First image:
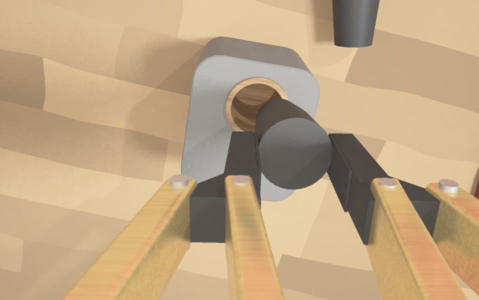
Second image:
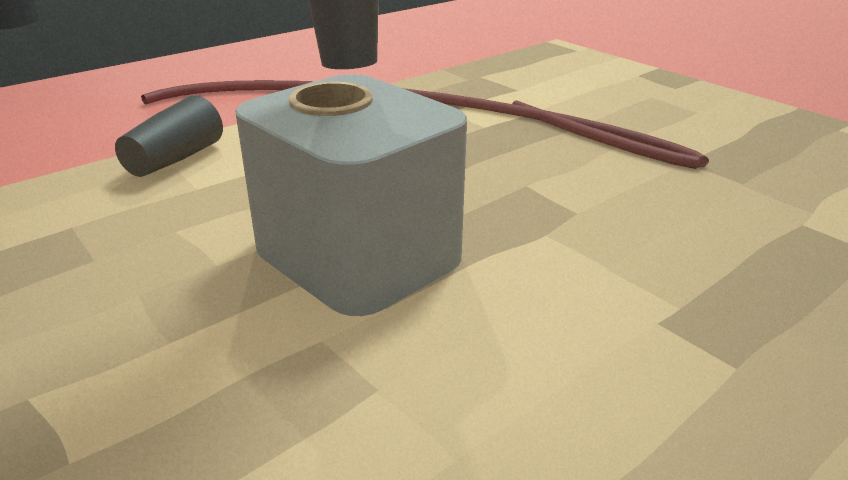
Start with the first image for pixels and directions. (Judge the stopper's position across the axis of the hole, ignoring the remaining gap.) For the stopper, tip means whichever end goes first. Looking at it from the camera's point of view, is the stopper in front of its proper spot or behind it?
behind
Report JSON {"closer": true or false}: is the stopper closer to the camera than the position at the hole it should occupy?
{"closer": false}
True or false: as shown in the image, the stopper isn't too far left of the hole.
True
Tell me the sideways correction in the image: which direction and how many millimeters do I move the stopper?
Left, 7.7 mm
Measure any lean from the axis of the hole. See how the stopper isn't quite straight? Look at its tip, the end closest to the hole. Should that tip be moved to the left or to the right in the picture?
Right
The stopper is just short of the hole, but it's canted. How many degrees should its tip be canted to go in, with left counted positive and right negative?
-2.7°
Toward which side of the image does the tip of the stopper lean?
Left
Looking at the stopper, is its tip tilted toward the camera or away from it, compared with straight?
away
